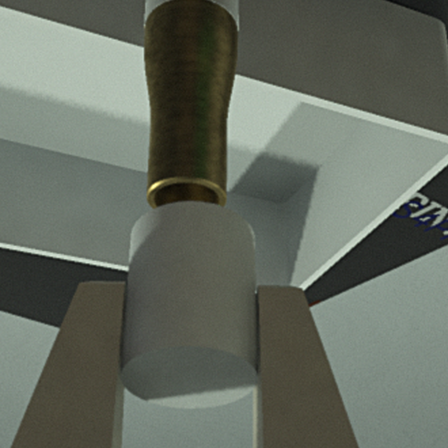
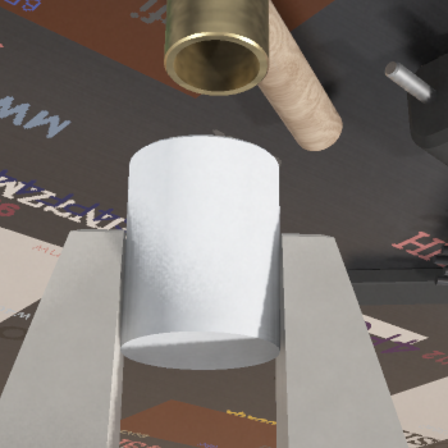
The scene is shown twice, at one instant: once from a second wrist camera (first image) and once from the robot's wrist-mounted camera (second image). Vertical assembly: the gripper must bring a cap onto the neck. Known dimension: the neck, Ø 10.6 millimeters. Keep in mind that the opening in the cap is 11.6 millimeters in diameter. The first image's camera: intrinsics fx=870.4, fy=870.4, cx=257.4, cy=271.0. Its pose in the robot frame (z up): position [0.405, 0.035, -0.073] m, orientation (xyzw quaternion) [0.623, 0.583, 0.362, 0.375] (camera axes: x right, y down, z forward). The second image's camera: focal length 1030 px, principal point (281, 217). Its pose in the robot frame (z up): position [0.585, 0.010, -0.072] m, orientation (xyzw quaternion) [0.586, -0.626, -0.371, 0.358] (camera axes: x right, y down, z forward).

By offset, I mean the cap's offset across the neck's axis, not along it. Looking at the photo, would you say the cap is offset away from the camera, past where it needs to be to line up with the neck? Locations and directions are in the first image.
No

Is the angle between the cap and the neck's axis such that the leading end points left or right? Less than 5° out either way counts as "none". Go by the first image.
none

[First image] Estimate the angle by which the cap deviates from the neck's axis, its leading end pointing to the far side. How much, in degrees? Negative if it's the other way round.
6.7

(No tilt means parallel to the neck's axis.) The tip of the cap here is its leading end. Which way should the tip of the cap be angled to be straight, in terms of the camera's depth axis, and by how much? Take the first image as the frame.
Toward the camera, 6.7°

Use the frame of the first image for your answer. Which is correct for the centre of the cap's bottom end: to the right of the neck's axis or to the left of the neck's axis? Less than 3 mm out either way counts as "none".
none

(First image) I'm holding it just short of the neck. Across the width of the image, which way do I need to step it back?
To the left.
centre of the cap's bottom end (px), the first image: (193, 237)
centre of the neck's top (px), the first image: (186, 200)
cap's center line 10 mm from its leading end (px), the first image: (191, 308)
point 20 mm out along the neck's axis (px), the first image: (182, 341)
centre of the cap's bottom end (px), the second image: (204, 166)
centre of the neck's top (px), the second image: (216, 66)
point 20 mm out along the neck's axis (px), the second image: (213, 245)
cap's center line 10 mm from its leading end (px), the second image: (202, 260)
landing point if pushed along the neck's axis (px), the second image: (206, 95)
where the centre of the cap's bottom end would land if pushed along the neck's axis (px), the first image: (194, 178)

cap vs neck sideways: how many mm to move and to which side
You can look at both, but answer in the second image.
1 mm, right

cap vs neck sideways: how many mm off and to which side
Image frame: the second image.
1 mm, left
